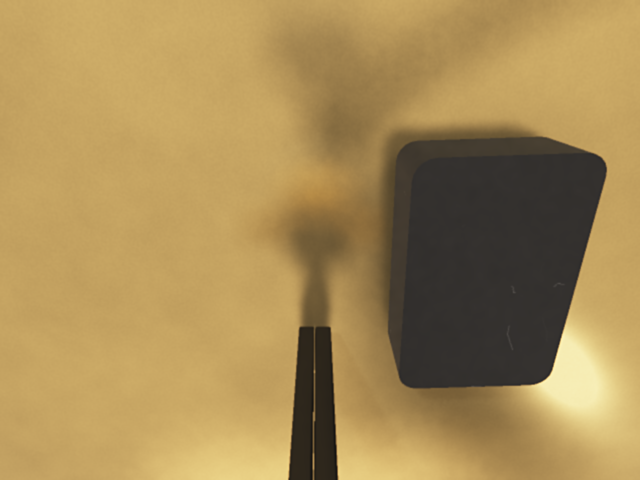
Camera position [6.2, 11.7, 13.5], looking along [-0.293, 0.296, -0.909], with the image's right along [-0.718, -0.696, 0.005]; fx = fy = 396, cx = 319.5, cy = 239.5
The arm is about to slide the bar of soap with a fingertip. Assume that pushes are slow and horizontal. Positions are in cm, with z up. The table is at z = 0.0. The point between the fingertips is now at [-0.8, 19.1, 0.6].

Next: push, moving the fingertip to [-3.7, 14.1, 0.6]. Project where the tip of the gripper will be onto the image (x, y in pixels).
[458, 303]

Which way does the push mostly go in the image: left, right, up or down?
right

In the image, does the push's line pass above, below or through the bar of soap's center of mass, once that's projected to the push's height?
Below it

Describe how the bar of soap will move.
It slides, and turns counterclockwise by about 20° (seen from above).

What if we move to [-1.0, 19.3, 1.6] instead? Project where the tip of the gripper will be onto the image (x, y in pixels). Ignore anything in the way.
[314, 357]

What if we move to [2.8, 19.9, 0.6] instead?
[233, 296]
